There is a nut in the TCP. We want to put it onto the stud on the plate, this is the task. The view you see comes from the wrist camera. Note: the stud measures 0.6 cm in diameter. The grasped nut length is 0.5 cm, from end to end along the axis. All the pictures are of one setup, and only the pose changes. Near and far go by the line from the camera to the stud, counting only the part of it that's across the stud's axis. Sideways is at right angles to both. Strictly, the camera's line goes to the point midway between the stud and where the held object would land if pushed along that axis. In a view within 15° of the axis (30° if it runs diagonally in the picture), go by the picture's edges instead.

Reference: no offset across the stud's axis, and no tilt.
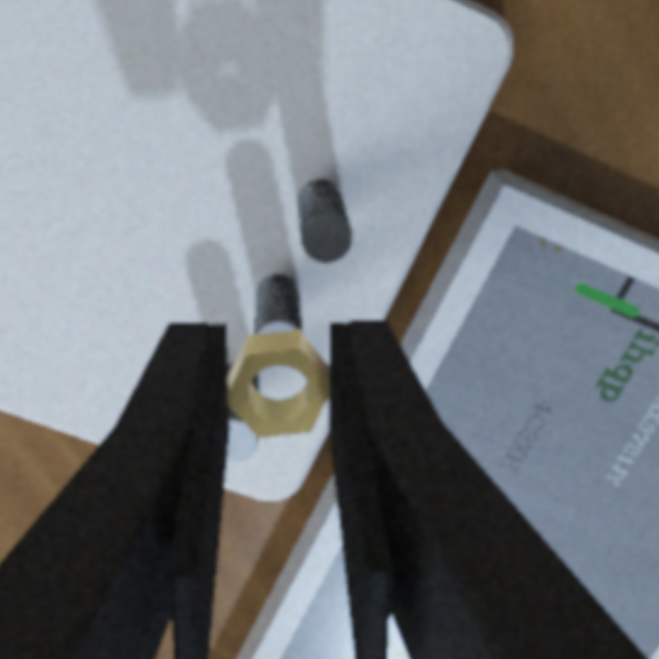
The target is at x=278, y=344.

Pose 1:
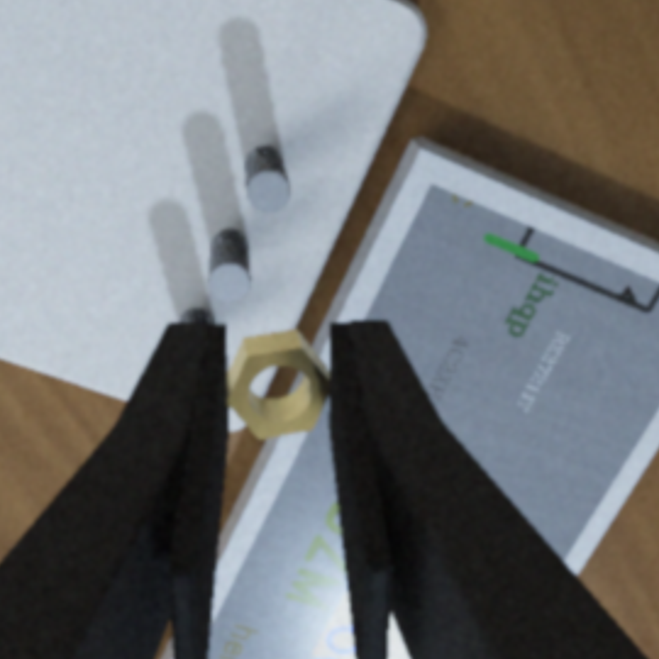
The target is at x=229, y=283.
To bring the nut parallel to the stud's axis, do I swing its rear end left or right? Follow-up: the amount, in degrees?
left, 4°

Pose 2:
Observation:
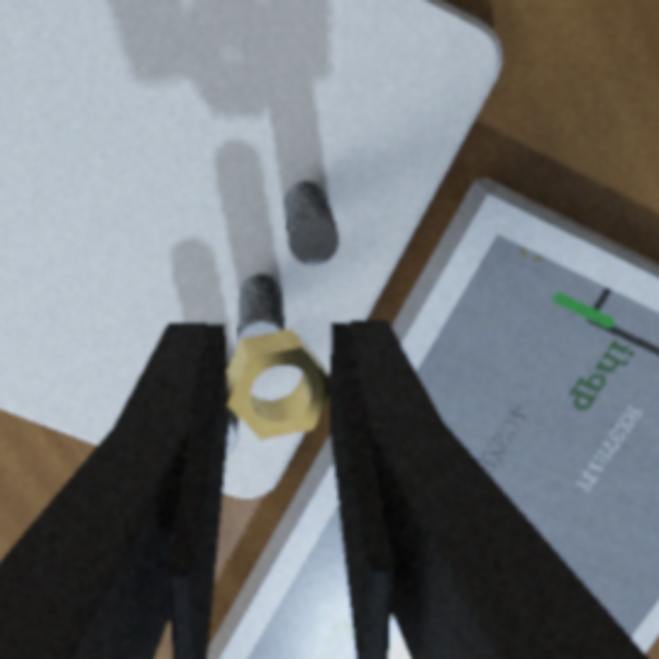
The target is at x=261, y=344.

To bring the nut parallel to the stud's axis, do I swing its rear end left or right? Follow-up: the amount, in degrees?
left, 9°

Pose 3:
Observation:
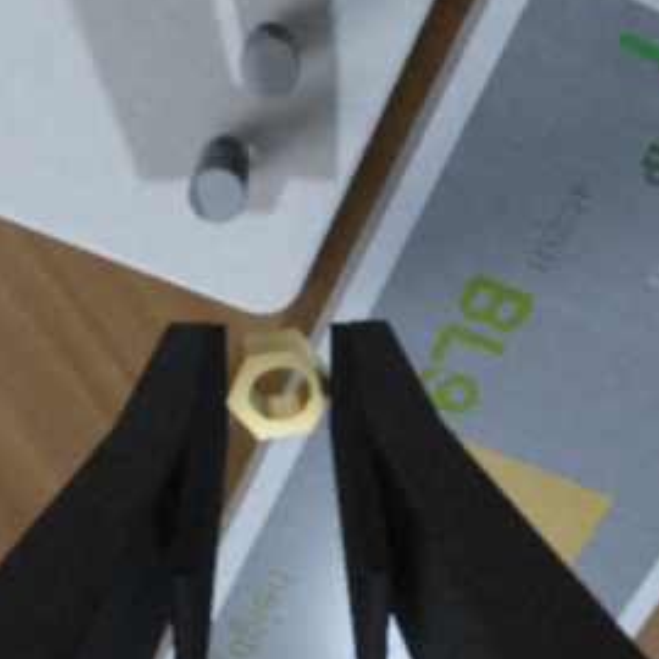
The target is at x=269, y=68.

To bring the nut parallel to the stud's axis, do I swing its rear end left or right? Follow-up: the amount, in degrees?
left, 6°

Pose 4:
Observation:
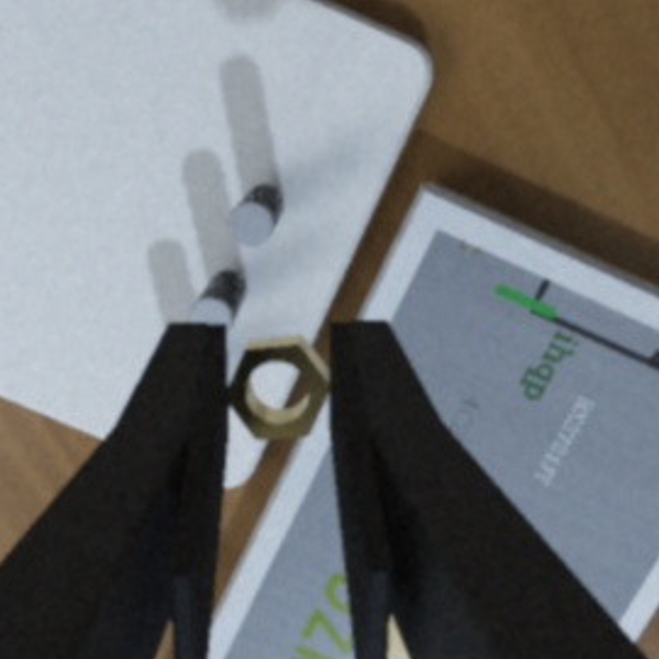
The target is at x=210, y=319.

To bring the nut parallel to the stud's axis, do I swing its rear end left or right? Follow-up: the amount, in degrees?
right, 2°

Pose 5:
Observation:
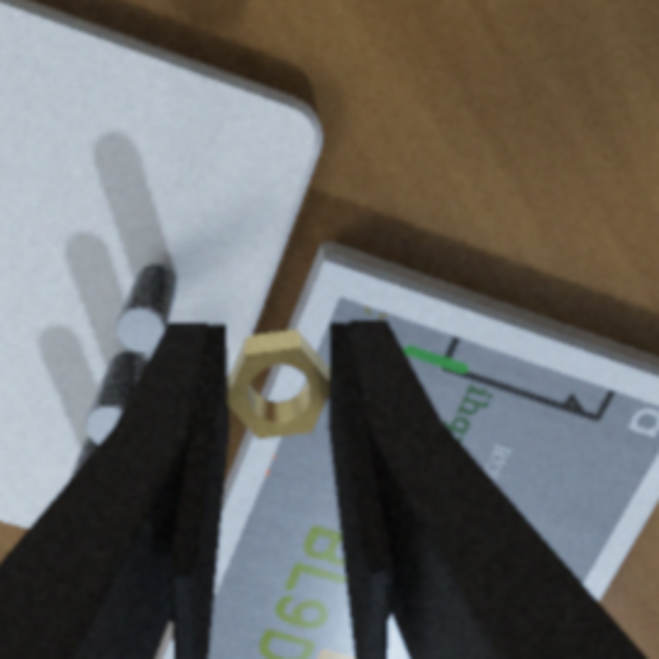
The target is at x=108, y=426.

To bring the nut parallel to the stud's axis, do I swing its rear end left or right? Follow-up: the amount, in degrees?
left, 1°

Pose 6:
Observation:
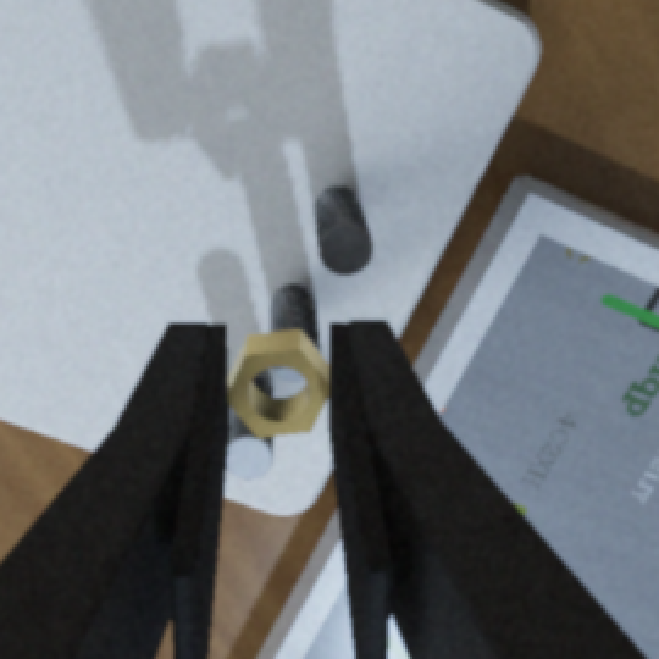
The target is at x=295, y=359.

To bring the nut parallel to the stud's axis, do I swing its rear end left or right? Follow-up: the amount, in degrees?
right, 1°

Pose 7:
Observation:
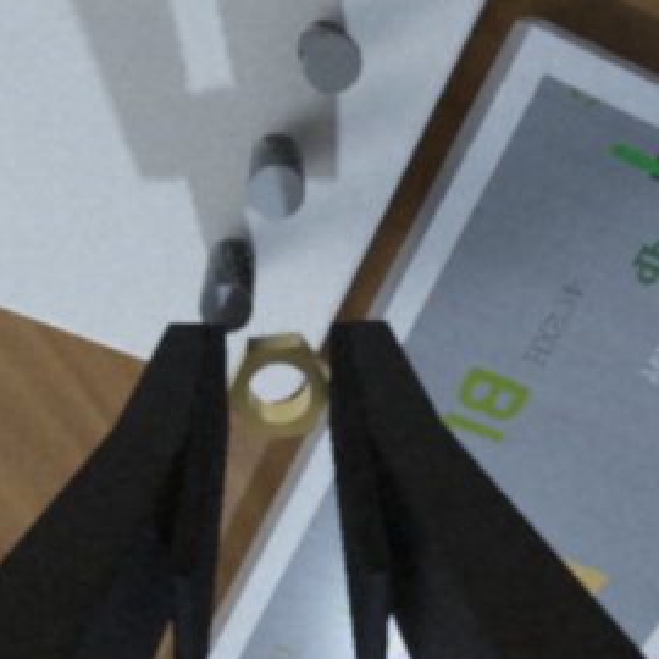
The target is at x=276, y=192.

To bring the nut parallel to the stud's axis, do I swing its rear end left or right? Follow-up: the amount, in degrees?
left, 1°
